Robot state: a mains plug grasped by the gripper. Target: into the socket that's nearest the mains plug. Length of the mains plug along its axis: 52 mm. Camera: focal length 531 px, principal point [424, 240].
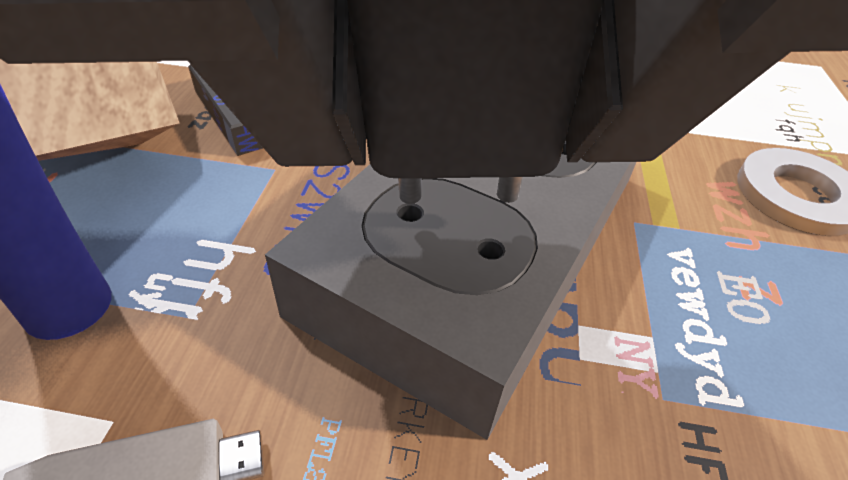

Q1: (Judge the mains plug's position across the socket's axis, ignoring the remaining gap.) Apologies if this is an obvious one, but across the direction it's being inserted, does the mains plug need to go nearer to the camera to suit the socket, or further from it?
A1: nearer

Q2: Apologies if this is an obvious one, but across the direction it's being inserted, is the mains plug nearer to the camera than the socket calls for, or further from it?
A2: further

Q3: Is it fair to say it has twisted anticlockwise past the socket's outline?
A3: Yes

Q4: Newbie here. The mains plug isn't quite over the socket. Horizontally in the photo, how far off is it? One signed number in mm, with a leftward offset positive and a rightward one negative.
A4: -1.1 mm

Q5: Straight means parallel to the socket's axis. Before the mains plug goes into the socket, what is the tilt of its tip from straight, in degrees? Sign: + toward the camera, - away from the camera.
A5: -9°

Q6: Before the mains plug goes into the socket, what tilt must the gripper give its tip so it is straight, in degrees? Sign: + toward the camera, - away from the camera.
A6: +9°

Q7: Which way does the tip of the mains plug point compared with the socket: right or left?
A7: Right
